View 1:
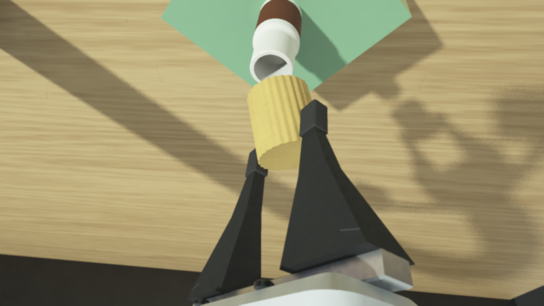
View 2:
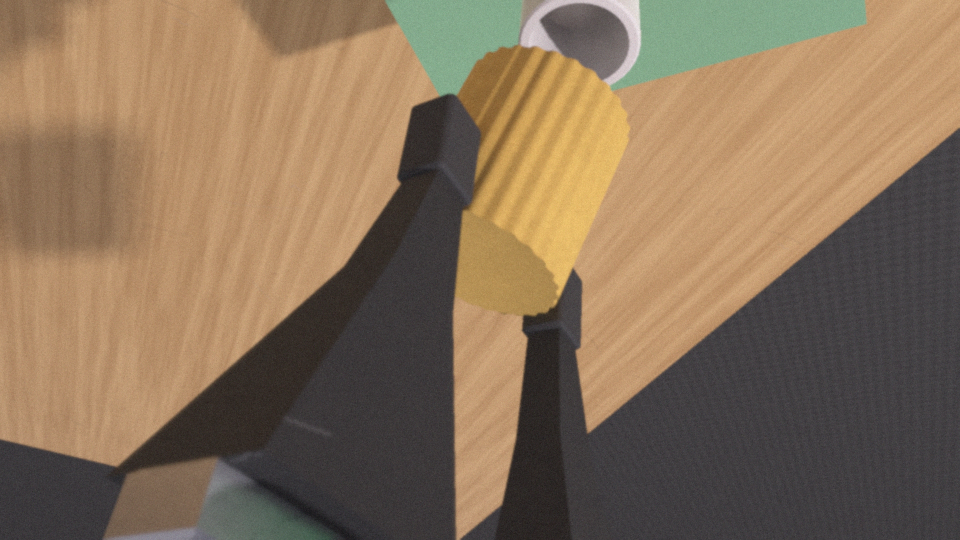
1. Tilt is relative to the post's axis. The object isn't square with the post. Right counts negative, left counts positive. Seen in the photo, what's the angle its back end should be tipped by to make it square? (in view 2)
-19°
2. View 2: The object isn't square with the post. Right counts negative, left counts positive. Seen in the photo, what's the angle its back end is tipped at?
19°
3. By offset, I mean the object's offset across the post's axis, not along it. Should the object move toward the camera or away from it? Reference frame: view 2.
toward
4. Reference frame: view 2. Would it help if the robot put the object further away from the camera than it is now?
No
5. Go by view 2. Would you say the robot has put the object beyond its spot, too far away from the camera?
Yes
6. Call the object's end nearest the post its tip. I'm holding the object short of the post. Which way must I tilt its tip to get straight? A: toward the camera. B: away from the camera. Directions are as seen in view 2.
B
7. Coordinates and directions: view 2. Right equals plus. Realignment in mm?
4.9 mm
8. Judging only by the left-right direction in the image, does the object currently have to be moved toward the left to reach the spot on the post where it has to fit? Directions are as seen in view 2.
No
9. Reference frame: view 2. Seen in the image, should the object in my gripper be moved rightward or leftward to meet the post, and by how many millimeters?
Rightward, 4.9 mm
